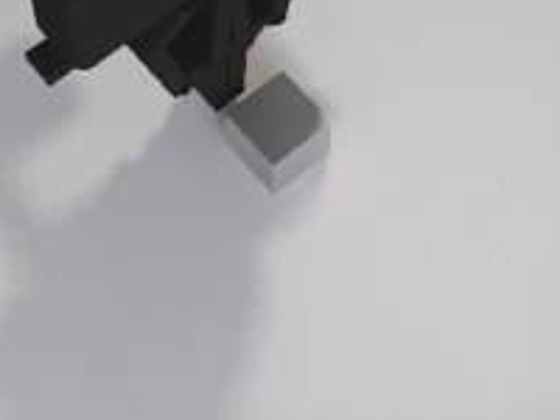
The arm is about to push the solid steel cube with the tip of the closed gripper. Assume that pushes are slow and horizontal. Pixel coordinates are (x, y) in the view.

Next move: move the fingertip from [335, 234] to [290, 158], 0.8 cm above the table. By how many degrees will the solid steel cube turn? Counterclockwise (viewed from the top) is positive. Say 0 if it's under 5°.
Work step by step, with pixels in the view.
In the view, it goes mostly up.
The center of mass is at [278, 133]. Projected to the push's height, it's at [278, 139].
The push's line passes through the center of mass.
Pushing up, through the center of mass, slides it with almost no turn.
Answer: 0
